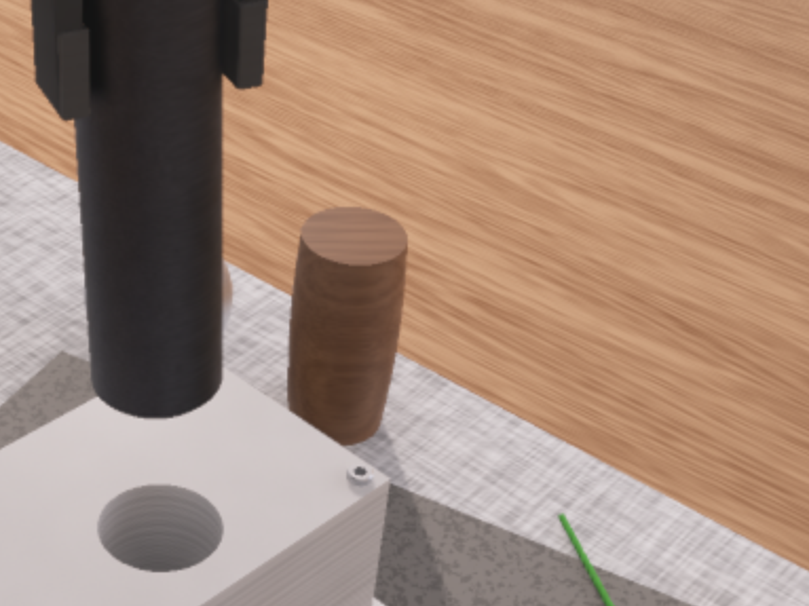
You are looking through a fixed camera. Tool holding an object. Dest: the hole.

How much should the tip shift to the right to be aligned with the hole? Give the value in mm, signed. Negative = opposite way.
1.5
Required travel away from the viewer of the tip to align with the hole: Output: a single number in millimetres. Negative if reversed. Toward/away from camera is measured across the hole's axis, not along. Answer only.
-0.5
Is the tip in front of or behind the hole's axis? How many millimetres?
Behind, 0.5 mm
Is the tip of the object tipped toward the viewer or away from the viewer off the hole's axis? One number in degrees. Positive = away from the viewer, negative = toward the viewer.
1
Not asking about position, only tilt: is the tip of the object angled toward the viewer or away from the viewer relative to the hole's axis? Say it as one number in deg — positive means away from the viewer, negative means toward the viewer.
1
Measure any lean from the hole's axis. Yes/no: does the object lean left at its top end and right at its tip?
yes
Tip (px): [157, 382]
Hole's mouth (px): [160, 526]
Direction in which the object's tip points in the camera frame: [0.02, 0.78, 0.63]
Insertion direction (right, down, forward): [-0.02, 0.79, 0.62]
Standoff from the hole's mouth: 44.7 mm
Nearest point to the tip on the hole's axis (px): [163, 383]
